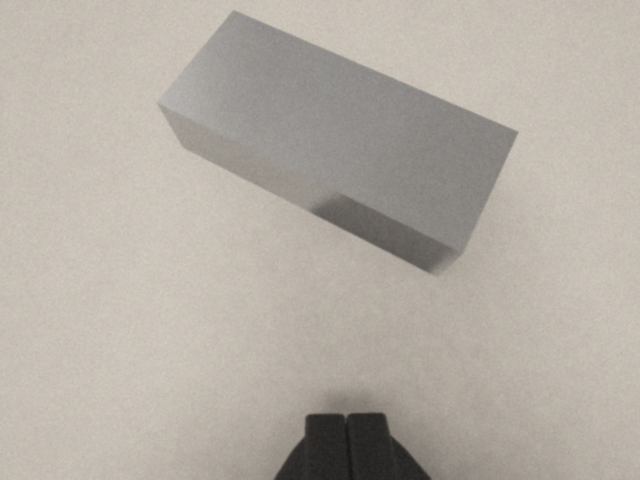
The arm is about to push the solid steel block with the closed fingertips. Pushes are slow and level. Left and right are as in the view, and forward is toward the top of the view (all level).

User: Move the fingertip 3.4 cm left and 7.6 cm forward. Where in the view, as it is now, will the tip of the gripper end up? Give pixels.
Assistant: (215, 127)

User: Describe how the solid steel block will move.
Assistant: It slides, and turns clockwise by about 15° (seen from above).

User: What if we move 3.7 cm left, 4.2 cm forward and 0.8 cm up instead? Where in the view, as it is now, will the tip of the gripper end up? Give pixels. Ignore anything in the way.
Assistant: (179, 231)

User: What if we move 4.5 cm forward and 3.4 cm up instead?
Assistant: (350, 161)

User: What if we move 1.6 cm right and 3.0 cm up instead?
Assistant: (474, 453)

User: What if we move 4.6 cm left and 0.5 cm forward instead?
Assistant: (130, 404)

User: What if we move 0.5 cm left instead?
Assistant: (321, 431)
